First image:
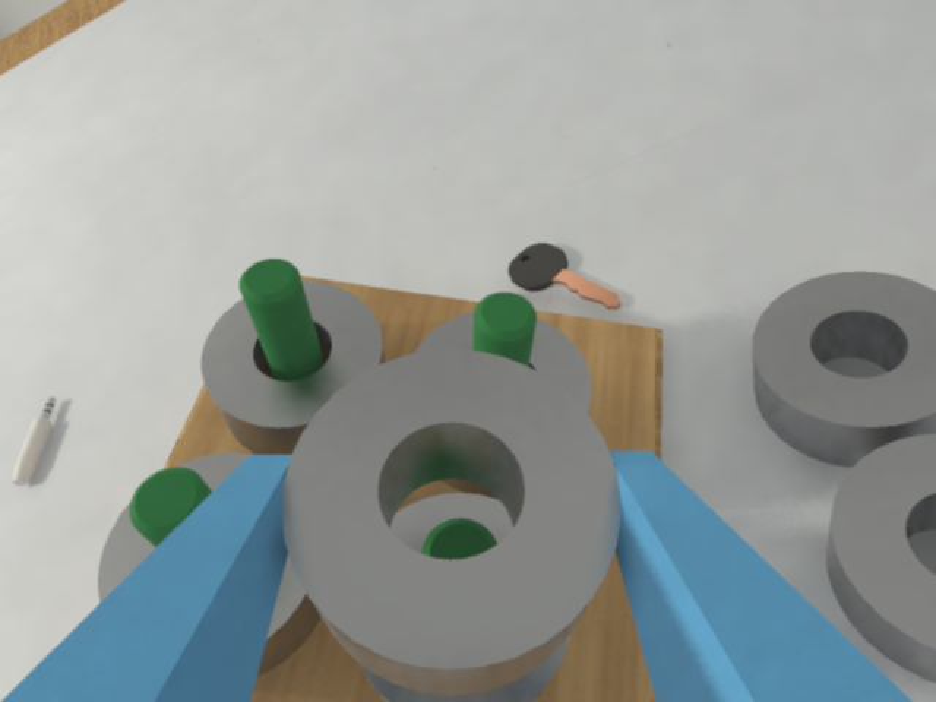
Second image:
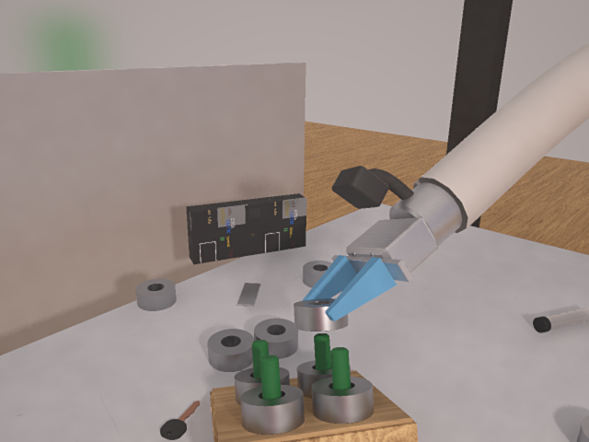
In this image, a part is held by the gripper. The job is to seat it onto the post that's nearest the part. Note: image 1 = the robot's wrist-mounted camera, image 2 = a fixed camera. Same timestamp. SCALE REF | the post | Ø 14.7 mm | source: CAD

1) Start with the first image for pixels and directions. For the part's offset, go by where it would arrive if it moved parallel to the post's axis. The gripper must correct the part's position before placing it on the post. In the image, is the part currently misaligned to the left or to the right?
To the left
